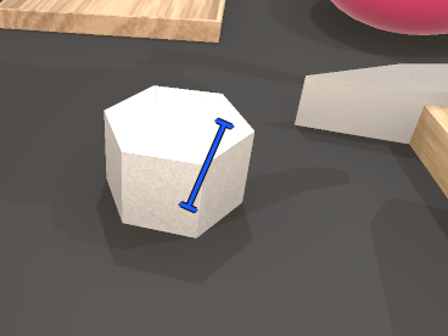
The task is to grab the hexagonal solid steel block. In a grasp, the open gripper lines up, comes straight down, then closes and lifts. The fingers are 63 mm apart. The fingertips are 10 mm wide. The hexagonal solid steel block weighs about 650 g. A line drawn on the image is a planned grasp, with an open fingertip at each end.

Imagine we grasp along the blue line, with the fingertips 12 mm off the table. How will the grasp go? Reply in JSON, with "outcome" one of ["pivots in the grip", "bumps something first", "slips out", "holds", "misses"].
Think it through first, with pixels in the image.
Open fingertips: [188, 207] and [224, 123]
Way in: a finger hits the hexagonal solid steel block at [205, 160].
Answer: {"outcome": "bumps something first"}
